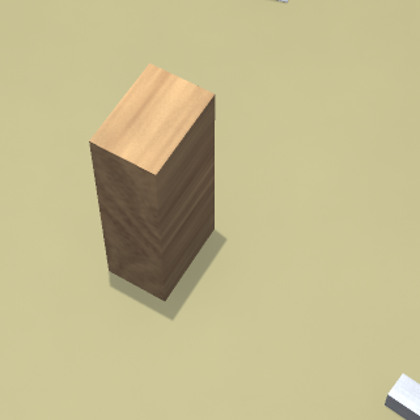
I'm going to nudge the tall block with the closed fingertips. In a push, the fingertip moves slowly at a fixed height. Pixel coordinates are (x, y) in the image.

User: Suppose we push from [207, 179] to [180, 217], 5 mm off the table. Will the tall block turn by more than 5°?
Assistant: No
